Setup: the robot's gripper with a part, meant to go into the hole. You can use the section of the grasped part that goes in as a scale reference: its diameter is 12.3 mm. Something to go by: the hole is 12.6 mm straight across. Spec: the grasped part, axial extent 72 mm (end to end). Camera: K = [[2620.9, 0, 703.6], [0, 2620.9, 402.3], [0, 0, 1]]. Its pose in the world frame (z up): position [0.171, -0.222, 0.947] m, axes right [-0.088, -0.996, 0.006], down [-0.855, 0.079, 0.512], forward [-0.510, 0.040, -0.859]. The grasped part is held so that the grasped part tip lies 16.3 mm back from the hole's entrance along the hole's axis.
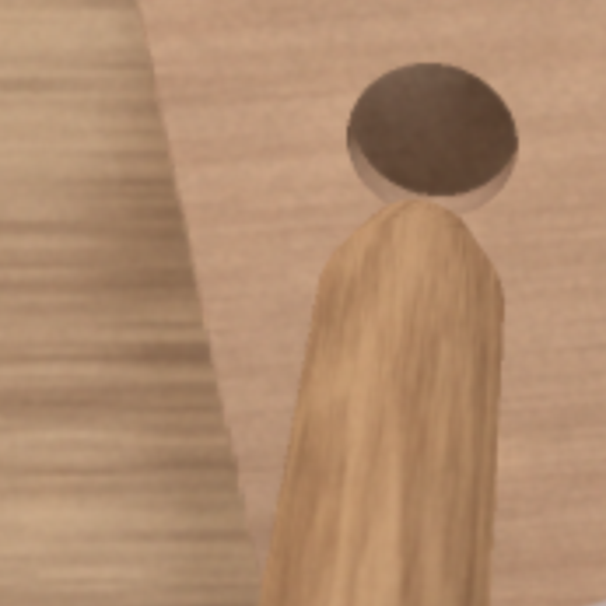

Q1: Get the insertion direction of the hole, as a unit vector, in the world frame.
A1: [0.00, 0.00, -1.00]
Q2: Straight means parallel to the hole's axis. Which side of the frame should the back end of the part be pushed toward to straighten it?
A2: Left
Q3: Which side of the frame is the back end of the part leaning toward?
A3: Right
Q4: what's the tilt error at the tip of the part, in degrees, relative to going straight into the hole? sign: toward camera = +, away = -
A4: -2.0°
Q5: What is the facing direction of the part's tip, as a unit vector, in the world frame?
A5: [-0.02, 0.04, -1.00]
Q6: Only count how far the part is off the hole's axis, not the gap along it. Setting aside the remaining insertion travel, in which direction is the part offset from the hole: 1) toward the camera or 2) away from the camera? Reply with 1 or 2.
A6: 2
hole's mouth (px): [432, 142]
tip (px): [416, 254]
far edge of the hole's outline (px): [418, 216]
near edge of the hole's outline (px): [447, 64]
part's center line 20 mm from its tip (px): [399, 396]
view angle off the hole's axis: 25.7 degrees
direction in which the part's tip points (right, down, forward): [-0.05, -0.49, 0.87]
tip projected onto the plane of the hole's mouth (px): [435, 151]
